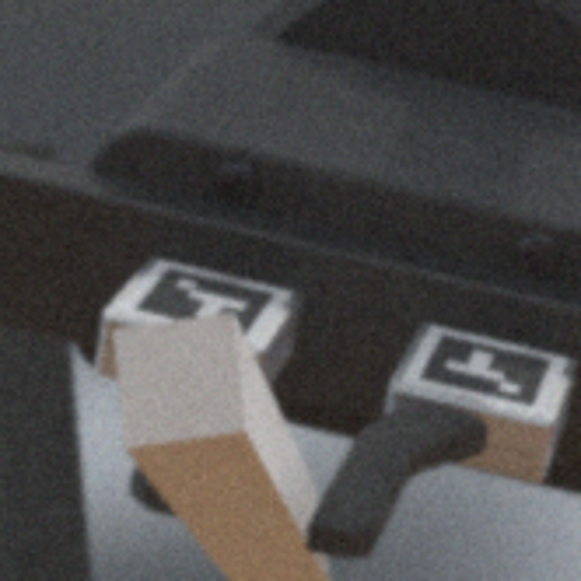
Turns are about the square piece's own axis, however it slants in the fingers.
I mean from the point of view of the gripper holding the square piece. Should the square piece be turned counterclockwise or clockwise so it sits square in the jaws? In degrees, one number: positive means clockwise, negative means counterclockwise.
-22
